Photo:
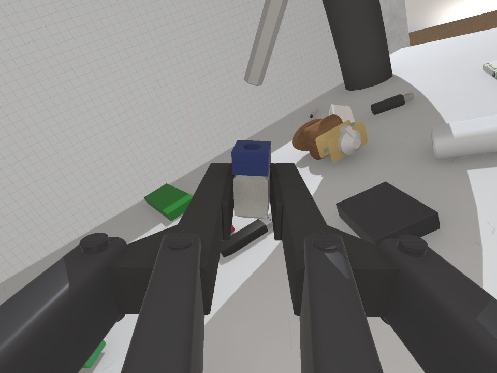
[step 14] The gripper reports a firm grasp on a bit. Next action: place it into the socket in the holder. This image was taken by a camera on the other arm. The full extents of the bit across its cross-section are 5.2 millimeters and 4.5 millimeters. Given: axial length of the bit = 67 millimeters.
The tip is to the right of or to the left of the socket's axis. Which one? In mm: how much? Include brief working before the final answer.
Tip at (252, 83), socket at (252, 146)
Gap along the axis ≈ 17.6 mm
Pushed straight in, it lands at (253, 143)
Its miss has a component of 1.0 px to the right
Scale that way ≈ 3.32 px/mm
Offset = 1.0 / 3.32 = 0.3 mm
Answer: right, 0.3 mm
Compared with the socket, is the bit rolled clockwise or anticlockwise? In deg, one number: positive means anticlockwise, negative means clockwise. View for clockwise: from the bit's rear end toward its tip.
5
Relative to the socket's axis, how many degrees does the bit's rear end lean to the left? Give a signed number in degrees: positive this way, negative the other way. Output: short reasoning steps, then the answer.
Tip at (252, 83)
10 mm back along its center line: (263, 44)
If it were straight, that would be at (252, 42)
The difference has a component of 11.6 px to the right
At about 3.89 px/mm, that's 11.6 / 3.89 = 3.0 mm
Its rear end leans asin(3.0 / 10) = 17° that way, so its tip points to the left
Answer: -17
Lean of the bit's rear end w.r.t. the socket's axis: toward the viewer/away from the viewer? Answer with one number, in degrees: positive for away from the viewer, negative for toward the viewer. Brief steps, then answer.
If it were straight, the bit would be seen about 81° from end-on
It's seen about 78° from end-on
Its rear end leans 81 - 78 = 3° toward the viewer, so its tip points away from the viewer
Answer: -3
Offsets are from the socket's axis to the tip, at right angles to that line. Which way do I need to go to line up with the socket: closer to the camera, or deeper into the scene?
Closer to the camera.
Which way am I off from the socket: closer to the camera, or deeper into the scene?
Deeper into the scene.
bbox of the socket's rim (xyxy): [243, 143, 260, 149]
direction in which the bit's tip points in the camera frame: [-0.28, 0.81, 0.52]
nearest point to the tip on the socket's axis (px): (251, 84)
